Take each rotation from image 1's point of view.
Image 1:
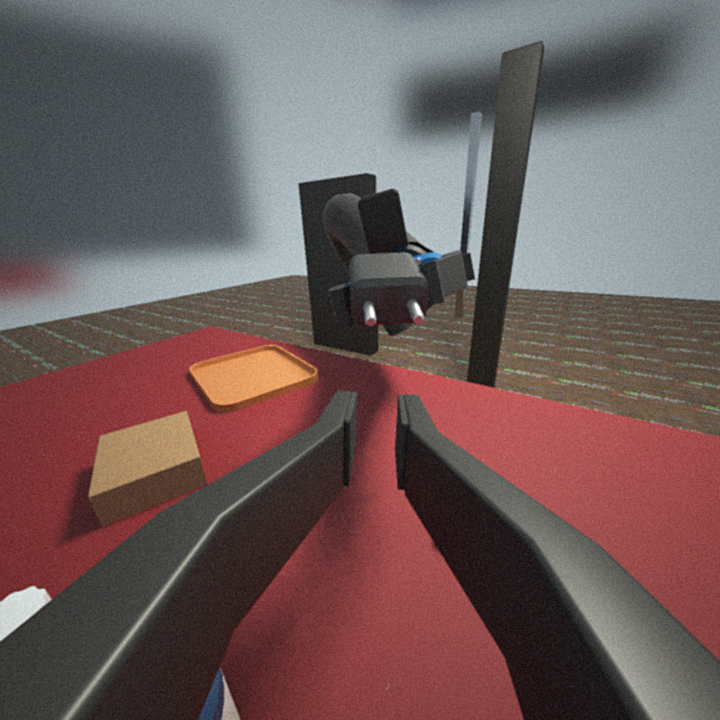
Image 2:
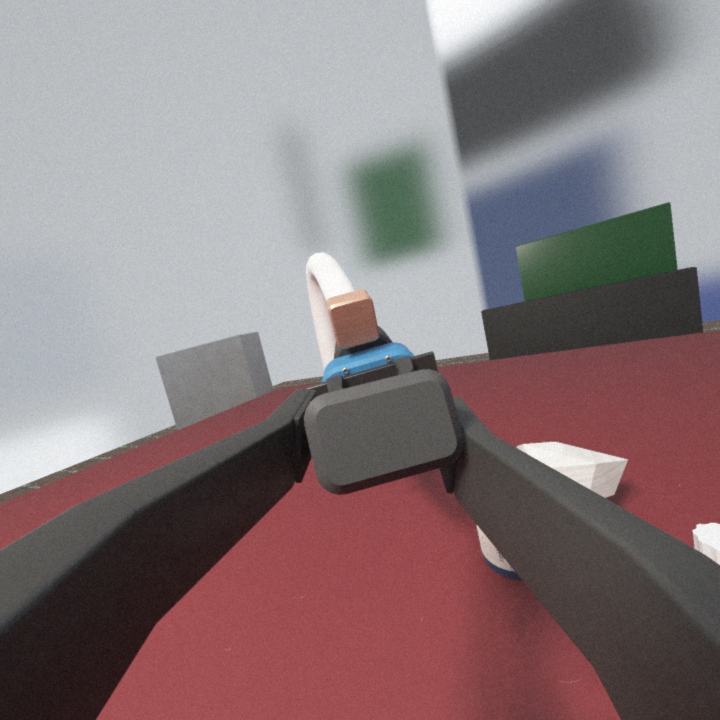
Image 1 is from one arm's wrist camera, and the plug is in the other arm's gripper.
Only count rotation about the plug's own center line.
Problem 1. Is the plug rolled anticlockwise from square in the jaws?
no

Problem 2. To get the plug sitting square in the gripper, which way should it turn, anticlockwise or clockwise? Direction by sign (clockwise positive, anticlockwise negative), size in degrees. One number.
-17.1
